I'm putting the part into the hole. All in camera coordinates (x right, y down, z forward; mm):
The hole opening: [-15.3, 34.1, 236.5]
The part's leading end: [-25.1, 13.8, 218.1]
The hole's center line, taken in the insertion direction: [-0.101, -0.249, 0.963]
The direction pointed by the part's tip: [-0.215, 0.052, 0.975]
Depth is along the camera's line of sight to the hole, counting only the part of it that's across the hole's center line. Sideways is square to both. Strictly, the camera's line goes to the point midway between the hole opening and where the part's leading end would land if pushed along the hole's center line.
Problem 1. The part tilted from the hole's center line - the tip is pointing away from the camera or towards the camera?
away
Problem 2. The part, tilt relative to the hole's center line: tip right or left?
left
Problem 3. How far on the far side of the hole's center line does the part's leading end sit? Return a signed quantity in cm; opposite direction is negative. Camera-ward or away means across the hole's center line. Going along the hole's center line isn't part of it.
-2.45
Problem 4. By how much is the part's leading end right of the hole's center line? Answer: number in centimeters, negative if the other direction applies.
-1.06
